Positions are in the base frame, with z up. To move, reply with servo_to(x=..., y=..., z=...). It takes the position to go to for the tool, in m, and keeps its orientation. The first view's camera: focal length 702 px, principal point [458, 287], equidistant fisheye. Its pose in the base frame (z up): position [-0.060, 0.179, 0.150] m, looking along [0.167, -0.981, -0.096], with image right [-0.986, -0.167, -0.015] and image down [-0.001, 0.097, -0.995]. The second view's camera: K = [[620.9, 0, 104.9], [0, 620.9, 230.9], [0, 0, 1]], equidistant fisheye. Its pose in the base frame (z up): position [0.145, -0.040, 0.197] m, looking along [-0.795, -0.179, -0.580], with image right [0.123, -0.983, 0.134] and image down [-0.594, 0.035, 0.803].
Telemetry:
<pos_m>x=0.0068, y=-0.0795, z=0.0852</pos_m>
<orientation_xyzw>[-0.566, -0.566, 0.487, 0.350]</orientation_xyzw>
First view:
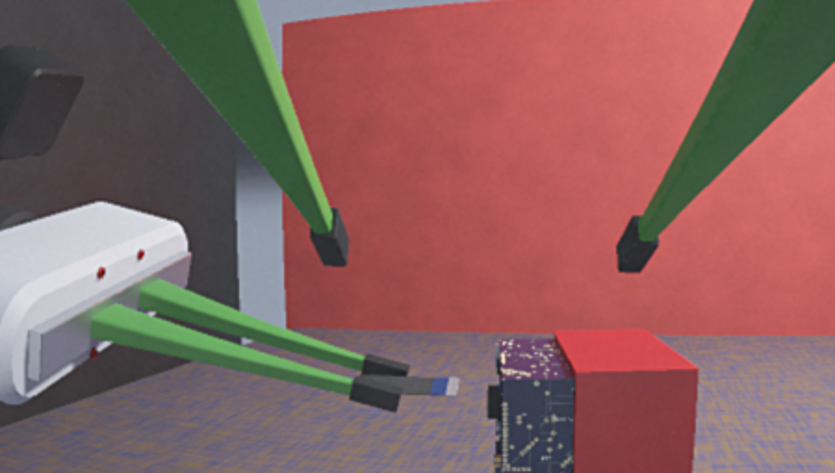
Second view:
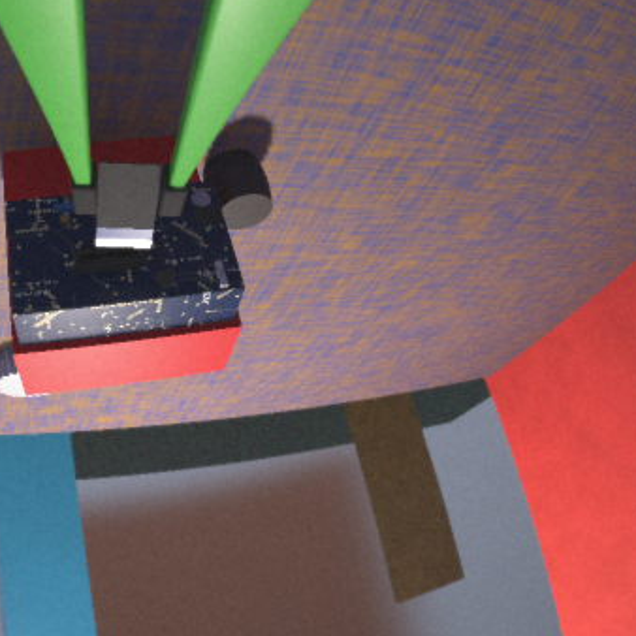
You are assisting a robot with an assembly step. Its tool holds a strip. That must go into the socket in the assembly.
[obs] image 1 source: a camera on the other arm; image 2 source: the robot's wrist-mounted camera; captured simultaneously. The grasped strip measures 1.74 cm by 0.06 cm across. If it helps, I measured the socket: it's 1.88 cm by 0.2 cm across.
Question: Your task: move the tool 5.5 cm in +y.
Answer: servo_to(x=0.0068, y=-0.0245, z=0.0852)
